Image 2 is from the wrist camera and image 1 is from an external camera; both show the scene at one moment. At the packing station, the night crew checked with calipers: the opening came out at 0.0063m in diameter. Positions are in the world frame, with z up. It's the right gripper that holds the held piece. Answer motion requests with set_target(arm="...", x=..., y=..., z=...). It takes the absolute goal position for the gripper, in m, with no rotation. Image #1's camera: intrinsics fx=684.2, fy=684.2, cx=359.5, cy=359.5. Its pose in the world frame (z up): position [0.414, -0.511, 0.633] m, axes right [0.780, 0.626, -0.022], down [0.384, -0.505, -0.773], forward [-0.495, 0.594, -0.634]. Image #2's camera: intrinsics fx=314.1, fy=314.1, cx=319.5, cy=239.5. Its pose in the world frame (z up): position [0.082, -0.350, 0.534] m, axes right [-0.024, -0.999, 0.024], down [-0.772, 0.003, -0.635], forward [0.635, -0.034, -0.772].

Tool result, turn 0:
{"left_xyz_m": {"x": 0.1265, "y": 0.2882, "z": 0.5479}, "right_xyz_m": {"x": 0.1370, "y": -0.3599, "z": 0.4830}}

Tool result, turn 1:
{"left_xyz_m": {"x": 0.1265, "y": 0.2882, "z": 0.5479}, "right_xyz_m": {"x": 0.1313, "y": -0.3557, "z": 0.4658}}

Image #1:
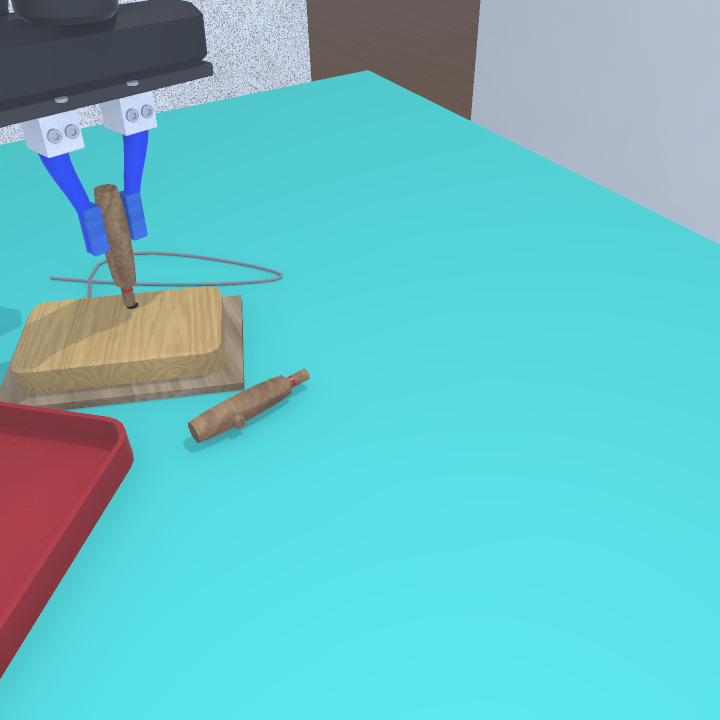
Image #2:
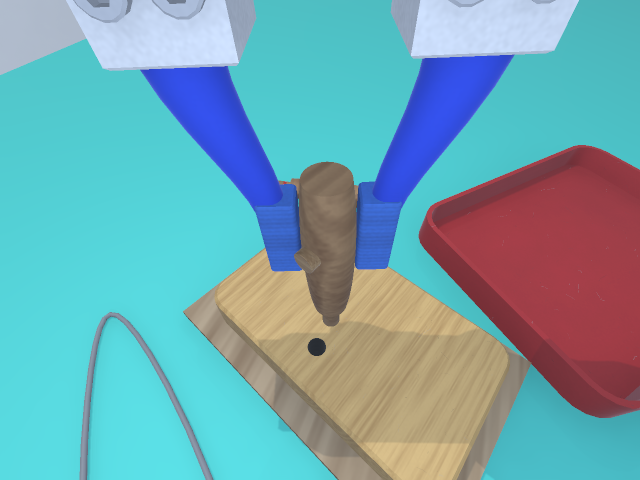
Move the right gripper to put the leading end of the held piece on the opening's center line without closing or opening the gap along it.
set_target(arm="right", x=0.1241, y=-0.3507, z=0.4658)
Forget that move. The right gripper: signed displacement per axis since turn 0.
{"x": -0.0057, "y": 0.0042, "z": -0.0172}
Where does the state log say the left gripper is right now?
{"x": 0.1265, "y": 0.2882, "z": 0.5479}
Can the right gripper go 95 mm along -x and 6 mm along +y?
set_target(arm="right", x=0.0363, y=-0.3497, z=0.4658)
